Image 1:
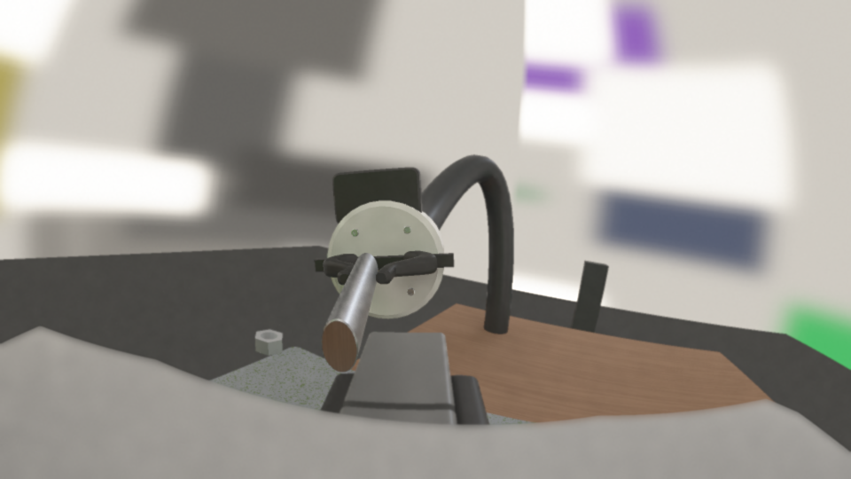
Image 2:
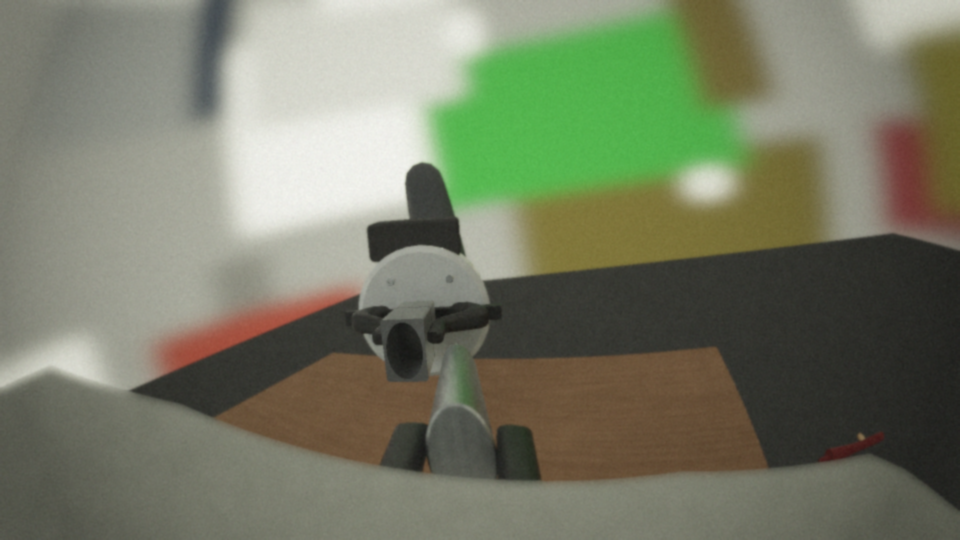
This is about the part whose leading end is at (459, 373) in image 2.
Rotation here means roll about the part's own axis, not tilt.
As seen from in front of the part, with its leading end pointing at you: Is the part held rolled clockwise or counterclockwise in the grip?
Clockwise

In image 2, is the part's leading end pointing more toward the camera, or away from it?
Away

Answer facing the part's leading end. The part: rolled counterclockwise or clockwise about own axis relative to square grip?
Clockwise

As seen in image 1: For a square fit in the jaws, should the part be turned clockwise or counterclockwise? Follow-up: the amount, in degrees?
9° counterclockwise

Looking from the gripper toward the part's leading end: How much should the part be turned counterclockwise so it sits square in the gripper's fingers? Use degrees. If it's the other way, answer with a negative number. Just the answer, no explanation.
-9
